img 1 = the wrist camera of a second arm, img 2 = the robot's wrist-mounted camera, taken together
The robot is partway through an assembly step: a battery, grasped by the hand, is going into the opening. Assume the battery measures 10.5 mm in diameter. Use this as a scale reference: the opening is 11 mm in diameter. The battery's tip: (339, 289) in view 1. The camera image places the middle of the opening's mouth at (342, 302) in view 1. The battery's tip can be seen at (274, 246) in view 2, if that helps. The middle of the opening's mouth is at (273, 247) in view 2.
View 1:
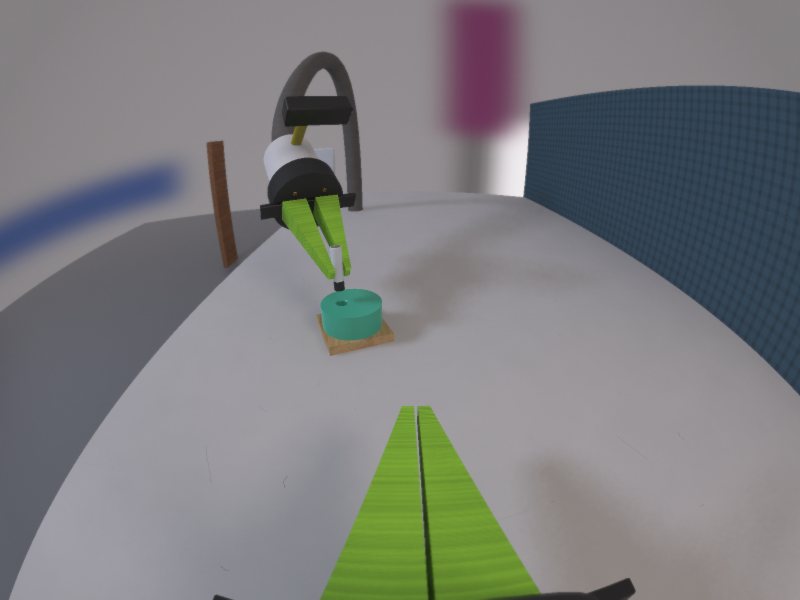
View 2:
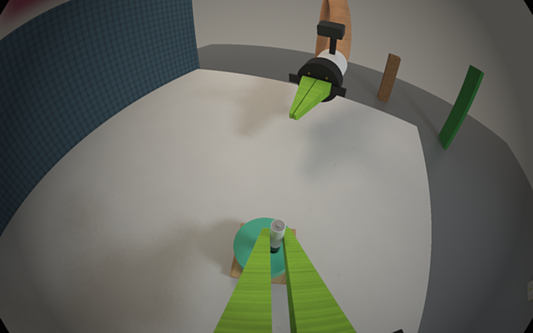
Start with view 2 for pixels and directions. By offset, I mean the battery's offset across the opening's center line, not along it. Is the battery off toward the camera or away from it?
toward
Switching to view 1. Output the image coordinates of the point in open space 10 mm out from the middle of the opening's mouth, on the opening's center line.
(341, 293)
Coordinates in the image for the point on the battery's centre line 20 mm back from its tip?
(337, 270)
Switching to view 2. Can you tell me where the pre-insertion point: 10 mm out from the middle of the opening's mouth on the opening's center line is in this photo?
(273, 244)
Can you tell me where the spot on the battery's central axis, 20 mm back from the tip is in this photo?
(276, 238)
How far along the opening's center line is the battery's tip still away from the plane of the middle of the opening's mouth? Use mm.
13.4 mm
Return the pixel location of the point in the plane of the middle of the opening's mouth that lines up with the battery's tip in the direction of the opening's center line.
(273, 250)
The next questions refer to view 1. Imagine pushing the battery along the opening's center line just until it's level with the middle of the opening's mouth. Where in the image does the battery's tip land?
(340, 301)
